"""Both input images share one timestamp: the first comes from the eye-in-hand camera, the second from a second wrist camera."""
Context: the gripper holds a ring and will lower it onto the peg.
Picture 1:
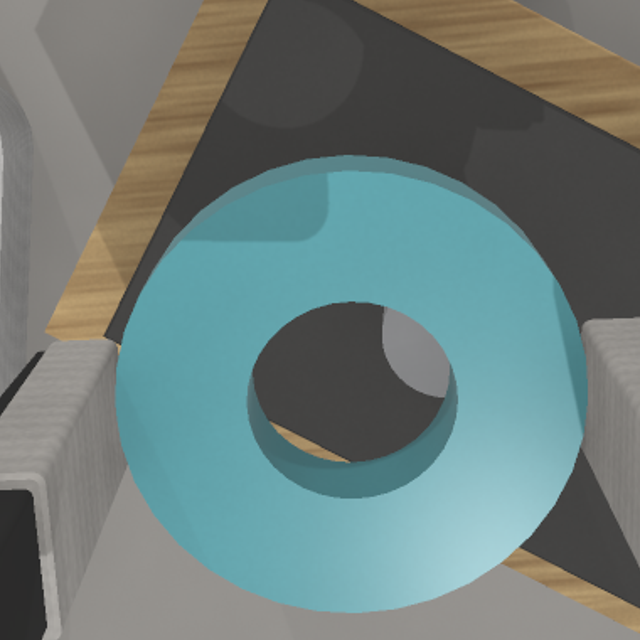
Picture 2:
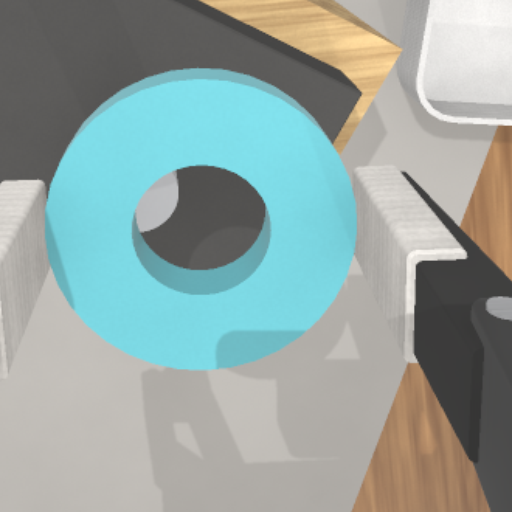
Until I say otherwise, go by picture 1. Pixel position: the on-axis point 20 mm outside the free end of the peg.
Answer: (451, 379)
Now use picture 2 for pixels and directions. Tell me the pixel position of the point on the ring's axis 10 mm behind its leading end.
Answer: (201, 230)
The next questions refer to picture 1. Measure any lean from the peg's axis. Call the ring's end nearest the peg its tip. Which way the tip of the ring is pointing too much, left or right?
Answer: It points too much to the left.
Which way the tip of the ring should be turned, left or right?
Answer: It should be turned to the right.
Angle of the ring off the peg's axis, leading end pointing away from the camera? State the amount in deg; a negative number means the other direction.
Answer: -4
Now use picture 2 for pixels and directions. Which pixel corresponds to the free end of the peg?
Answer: (135, 194)
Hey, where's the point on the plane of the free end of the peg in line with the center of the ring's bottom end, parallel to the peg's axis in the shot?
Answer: (196, 185)
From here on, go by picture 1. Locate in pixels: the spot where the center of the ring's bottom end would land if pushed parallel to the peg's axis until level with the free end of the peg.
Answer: (355, 345)
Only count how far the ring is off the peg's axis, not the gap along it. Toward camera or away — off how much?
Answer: 1.9 mm away from the camera.
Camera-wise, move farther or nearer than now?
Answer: Nearer
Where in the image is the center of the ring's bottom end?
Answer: (351, 371)
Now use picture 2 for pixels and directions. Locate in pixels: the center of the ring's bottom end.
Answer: (200, 210)
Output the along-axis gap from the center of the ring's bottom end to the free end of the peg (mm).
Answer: 12.3 mm
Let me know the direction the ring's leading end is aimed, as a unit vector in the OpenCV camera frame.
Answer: [-0.02, -0.22, 0.98]
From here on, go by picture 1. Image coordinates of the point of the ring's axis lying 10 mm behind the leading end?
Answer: (352, 401)
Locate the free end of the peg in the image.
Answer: (446, 335)
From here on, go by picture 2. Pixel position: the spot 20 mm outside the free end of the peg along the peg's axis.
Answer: (135, 238)
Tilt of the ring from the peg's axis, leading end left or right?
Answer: Right
